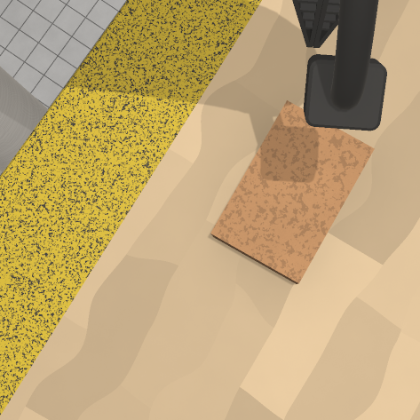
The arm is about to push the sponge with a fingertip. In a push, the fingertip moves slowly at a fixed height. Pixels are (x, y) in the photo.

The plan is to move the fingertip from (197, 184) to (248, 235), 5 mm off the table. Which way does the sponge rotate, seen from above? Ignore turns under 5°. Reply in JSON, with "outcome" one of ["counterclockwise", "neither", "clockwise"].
{"outcome": "counterclockwise"}
